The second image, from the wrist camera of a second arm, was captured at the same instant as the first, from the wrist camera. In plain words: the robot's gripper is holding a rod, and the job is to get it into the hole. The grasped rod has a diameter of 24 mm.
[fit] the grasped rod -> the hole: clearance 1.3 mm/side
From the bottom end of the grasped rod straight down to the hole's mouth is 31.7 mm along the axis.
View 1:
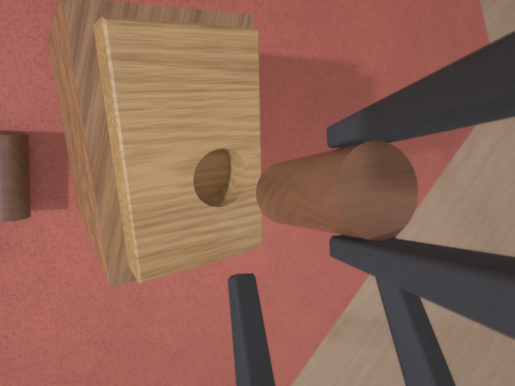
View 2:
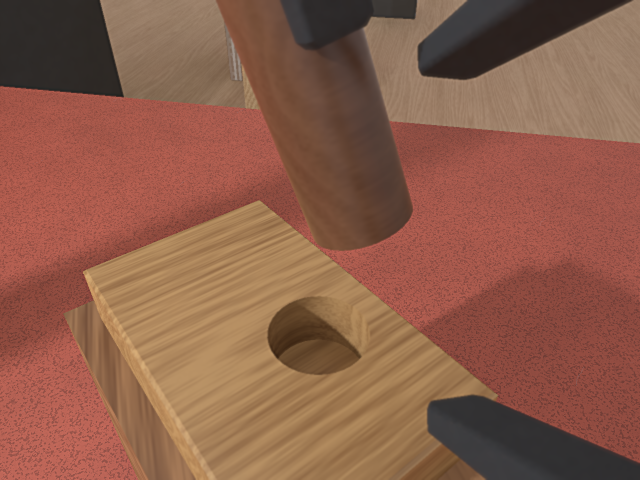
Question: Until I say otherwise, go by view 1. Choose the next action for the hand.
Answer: Tilt the rod's back end 9° toward the bottom of the picture and 18° away from the viewer, pivoting on its tip. Shift the rod 4.8 mm toward the bottom of the picture and 10.8 mm toward the viewer. Then push it straight in.
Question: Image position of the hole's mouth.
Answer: (221, 178)
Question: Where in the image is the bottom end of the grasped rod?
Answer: (284, 193)
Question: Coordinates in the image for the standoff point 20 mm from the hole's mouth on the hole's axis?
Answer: (243, 188)
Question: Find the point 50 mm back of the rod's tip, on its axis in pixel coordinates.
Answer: (364, 191)
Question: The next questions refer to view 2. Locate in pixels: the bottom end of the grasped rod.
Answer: (361, 219)
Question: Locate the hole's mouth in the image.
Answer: (318, 332)
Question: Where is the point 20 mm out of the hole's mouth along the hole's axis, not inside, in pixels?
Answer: (318, 275)
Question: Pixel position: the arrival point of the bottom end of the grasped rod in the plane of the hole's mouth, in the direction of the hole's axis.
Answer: (355, 314)
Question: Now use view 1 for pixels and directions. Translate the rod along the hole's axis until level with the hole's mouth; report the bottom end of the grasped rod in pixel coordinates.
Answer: (244, 176)
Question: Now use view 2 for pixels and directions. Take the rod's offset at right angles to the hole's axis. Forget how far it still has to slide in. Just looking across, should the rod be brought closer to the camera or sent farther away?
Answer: closer
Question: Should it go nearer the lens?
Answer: Yes
